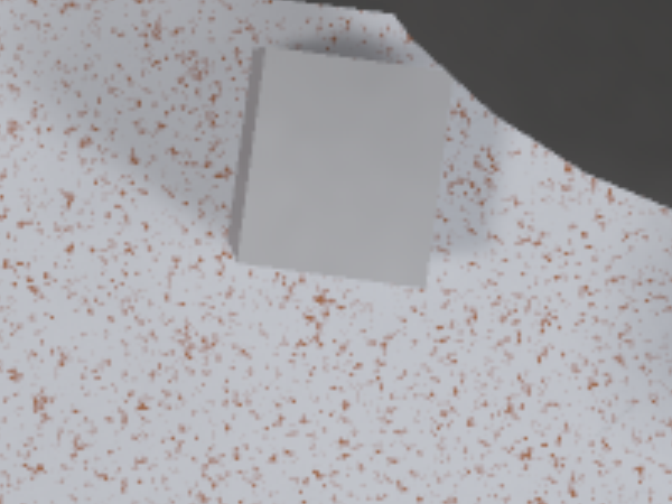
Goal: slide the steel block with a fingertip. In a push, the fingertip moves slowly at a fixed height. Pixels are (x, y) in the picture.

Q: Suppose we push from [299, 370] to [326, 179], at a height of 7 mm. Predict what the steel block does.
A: It slides along with almost no turn.
